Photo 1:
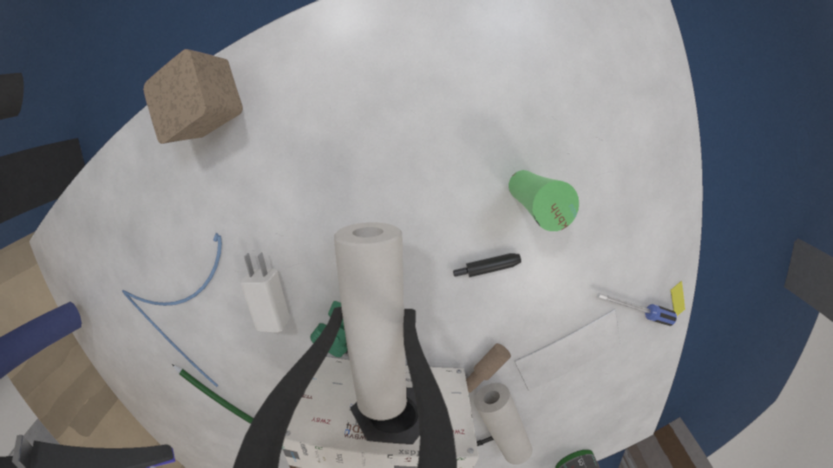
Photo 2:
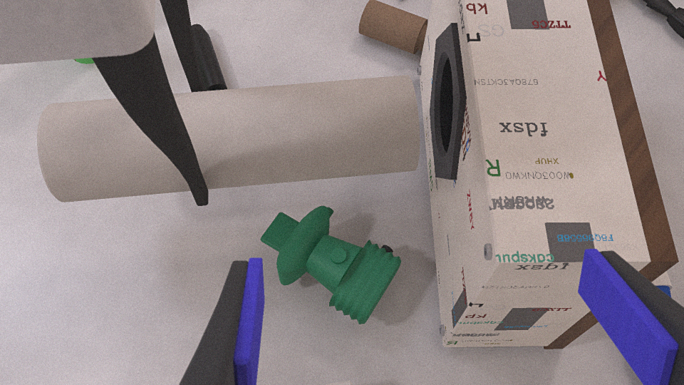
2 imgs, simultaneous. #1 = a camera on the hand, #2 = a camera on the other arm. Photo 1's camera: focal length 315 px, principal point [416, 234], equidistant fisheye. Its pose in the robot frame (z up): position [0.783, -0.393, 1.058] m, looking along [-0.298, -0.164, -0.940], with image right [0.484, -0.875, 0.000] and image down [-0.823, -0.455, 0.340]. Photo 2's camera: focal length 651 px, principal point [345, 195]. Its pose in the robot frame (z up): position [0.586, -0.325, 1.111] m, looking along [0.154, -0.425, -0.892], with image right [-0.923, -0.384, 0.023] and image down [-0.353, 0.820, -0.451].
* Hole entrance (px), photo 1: [392, 412]
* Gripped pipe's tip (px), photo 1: [381, 401]
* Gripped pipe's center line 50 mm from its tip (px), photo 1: [376, 350]
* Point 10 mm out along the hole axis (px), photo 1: [392, 404]
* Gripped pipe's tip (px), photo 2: [410, 123]
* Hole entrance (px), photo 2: [442, 105]
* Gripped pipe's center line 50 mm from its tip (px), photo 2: [276, 134]
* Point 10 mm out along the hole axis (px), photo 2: [416, 105]
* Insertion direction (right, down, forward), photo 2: [1.00, -0.01, 0.03]
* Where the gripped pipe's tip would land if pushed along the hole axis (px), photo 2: [444, 123]
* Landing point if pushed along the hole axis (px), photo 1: [381, 411]
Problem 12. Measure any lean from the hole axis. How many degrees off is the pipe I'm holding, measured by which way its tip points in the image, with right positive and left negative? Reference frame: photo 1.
5°
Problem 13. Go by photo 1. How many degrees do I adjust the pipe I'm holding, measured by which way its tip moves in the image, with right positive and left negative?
-5°
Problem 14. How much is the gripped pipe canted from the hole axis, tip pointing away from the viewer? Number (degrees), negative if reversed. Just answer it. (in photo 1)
-1
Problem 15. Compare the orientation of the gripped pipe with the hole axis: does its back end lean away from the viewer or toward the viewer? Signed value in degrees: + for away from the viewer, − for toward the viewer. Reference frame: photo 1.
1
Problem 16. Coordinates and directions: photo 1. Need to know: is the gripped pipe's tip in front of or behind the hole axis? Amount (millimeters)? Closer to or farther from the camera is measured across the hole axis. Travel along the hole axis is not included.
0 mm
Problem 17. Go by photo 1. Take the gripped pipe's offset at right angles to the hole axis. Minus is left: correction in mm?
8 mm
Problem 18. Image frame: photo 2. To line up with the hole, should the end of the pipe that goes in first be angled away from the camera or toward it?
toward
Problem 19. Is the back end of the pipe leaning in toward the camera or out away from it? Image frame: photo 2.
toward
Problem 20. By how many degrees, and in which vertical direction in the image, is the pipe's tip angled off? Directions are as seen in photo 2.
5° up
